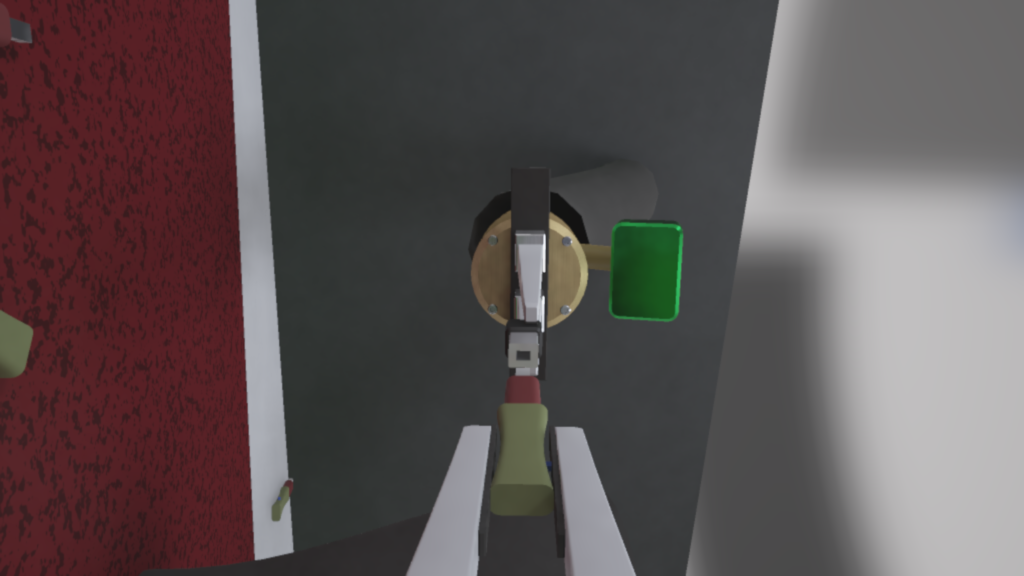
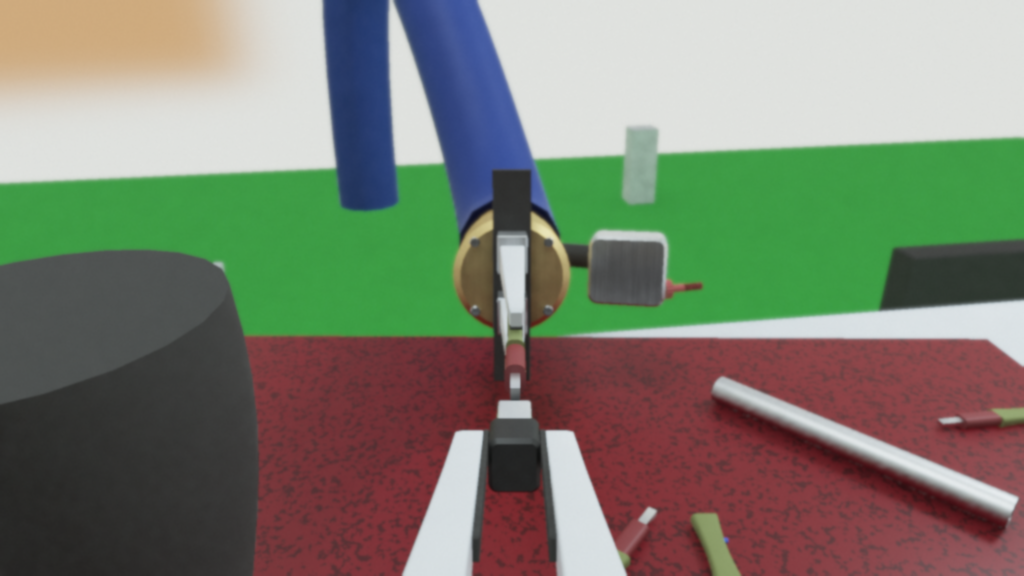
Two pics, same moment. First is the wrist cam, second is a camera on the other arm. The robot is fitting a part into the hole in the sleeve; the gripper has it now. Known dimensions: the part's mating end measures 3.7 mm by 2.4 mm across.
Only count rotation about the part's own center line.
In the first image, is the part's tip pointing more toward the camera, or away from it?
Away
